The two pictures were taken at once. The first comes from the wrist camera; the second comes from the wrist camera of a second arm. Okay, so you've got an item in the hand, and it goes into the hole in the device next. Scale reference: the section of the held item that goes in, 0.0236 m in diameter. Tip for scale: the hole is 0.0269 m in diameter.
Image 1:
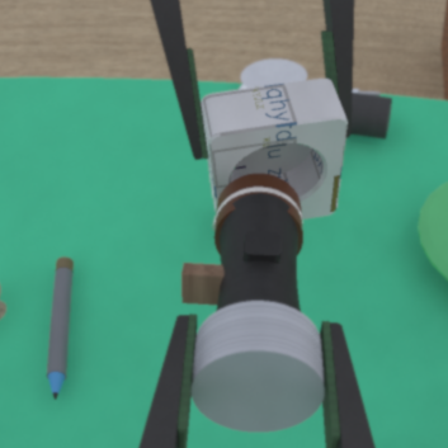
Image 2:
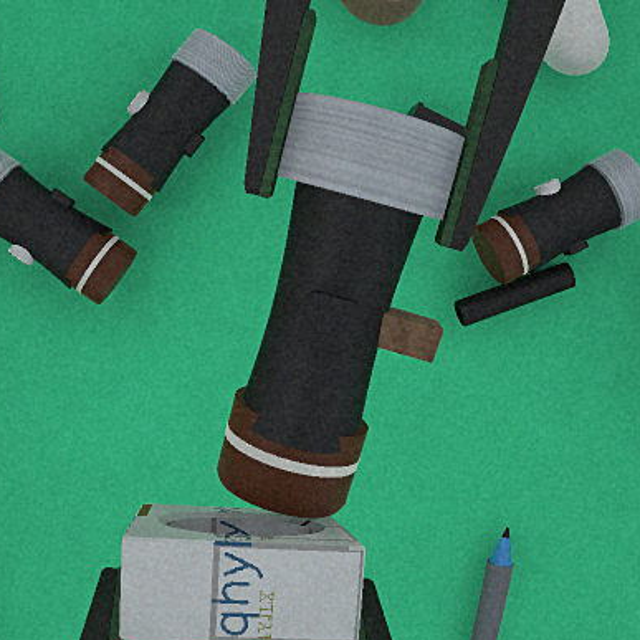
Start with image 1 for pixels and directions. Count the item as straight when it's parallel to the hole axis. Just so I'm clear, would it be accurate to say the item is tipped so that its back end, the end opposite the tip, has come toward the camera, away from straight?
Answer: Yes
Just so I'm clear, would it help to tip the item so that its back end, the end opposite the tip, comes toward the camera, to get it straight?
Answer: No
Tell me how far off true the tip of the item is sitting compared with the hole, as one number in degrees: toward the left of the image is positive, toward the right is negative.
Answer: -7.6°
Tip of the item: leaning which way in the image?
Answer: Right
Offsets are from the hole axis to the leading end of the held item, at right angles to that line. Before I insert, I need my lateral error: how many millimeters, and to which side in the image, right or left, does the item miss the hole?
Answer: 7.2 mm, left
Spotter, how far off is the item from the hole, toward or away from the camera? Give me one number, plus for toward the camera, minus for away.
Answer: -2.9 mm
